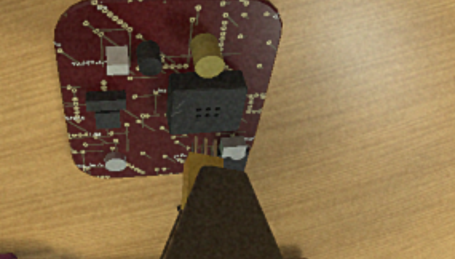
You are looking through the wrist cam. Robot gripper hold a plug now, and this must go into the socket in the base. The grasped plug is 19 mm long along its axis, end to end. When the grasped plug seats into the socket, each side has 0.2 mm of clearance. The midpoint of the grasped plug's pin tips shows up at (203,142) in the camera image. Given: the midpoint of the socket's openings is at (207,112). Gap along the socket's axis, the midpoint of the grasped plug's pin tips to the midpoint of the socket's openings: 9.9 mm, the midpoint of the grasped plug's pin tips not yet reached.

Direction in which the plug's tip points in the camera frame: [0.01, -0.70, 0.71]
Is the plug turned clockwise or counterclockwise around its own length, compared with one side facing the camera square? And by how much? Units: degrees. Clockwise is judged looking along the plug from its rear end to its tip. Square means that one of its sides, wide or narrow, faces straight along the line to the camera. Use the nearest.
Clockwise, 15 deg
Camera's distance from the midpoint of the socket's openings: 13.4 cm
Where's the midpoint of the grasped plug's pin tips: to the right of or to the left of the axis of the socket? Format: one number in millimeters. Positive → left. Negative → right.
2.7
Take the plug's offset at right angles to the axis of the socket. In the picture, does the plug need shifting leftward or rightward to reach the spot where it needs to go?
It needs shifting rightward.
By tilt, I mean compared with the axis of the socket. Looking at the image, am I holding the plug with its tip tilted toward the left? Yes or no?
No
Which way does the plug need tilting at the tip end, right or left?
Left
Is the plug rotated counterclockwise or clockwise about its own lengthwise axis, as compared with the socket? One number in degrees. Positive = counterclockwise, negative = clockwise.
-11
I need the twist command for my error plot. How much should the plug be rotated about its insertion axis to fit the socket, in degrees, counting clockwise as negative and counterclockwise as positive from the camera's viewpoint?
11°
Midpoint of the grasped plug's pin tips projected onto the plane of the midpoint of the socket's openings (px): (197,113)
